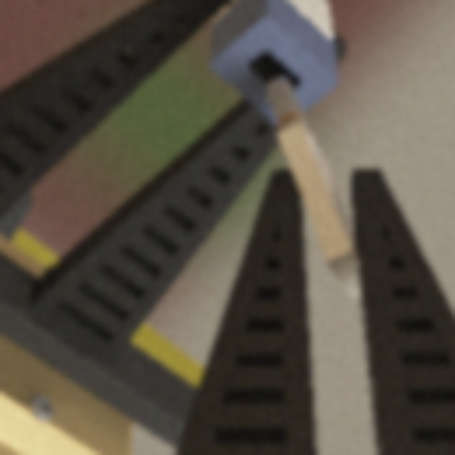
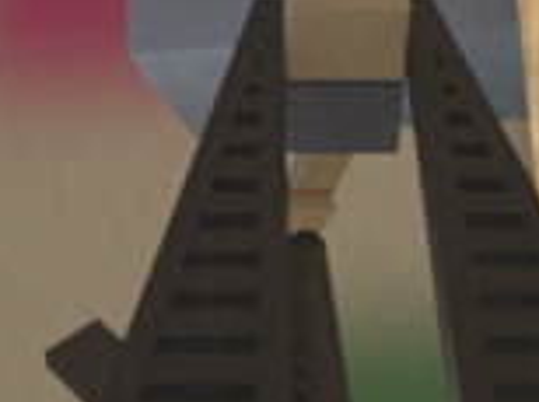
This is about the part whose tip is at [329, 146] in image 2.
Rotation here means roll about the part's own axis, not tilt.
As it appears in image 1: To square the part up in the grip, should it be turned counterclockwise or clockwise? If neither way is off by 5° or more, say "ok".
clockwise
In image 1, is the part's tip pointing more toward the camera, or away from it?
away
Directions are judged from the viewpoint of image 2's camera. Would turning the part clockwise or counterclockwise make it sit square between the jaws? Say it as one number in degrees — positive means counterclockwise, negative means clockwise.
23.7
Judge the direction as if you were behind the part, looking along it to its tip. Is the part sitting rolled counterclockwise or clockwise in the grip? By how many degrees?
counterclockwise, 23.7°
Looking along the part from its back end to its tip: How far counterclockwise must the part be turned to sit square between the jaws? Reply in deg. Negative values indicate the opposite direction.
-23.7
